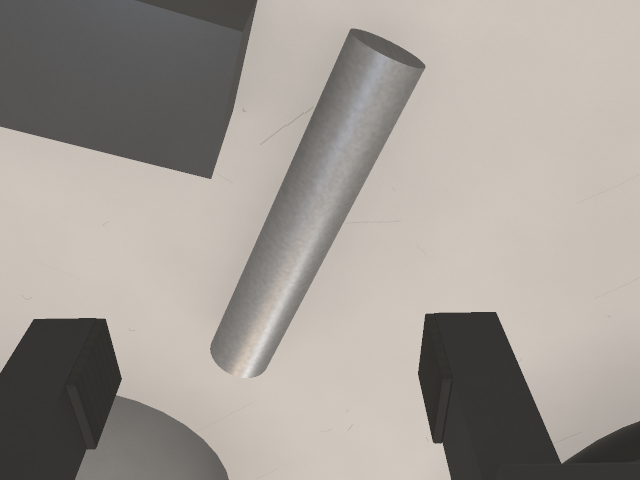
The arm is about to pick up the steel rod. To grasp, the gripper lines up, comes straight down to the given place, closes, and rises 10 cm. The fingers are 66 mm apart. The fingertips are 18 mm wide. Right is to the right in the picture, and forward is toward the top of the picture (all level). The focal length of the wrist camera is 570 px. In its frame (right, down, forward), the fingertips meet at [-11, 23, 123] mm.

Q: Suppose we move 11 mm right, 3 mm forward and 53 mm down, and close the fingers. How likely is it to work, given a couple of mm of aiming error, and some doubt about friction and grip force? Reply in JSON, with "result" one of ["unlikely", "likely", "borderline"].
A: {"result": "borderline"}
